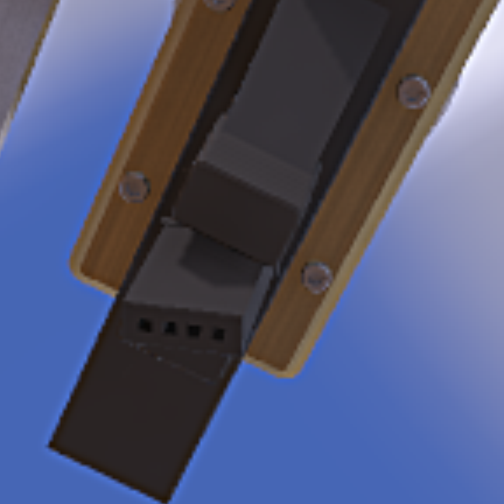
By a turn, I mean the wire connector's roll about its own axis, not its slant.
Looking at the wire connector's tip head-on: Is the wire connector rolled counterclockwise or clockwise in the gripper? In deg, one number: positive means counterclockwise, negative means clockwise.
21.0
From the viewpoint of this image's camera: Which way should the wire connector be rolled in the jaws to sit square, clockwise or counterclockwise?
Clockwise
